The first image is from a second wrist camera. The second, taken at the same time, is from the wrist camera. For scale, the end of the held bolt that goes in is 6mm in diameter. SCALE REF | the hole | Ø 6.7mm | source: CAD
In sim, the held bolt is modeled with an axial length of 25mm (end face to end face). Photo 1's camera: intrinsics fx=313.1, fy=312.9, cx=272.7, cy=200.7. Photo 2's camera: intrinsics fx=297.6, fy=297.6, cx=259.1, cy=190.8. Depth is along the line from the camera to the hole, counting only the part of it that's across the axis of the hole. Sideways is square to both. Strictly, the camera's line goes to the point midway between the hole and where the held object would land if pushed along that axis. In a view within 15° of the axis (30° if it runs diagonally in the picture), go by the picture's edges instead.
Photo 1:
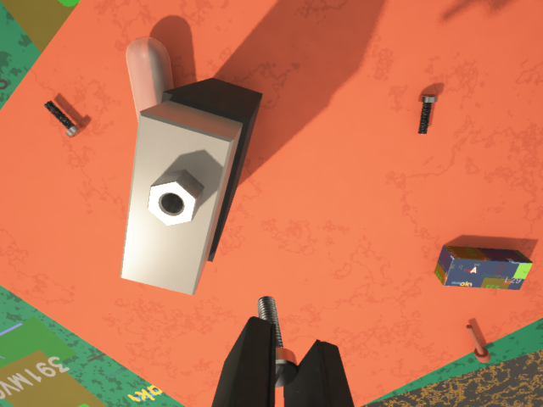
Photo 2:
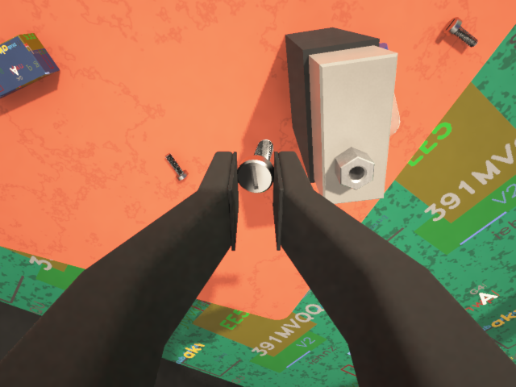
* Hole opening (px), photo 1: (171, 204)
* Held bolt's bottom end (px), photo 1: (266, 301)
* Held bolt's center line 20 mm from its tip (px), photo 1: (274, 359)
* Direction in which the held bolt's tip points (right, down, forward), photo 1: [-0.13, -0.48, 0.87]
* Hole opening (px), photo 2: (357, 174)
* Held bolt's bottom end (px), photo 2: (265, 146)
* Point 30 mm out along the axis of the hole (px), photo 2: (383, 216)
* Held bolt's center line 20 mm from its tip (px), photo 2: (256, 171)
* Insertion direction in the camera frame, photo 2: [-0.01, -0.52, 0.85]
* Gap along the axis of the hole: 7.6 mm
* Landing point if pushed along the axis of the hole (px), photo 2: (265, 138)
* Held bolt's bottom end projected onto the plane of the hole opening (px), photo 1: (267, 286)
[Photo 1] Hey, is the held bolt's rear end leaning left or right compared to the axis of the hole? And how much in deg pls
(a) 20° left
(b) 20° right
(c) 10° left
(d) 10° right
d
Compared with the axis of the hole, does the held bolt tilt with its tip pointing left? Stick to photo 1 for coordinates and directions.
Yes
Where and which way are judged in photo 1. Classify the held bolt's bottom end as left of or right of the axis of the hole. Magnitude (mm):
Right, 36.9 mm
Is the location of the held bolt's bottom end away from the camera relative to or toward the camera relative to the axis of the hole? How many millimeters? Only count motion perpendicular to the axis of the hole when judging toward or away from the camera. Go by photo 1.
Away, 20.2 mm
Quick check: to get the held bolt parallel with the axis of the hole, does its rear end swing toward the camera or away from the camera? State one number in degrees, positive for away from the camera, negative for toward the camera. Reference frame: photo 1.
-2
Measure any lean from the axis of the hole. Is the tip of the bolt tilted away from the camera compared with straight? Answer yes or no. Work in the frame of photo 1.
no
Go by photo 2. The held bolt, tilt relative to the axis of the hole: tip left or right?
Right
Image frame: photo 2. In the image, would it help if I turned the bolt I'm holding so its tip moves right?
No
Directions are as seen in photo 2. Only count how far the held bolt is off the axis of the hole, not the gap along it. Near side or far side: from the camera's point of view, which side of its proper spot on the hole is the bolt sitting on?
Near side
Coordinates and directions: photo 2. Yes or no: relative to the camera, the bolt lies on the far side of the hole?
No
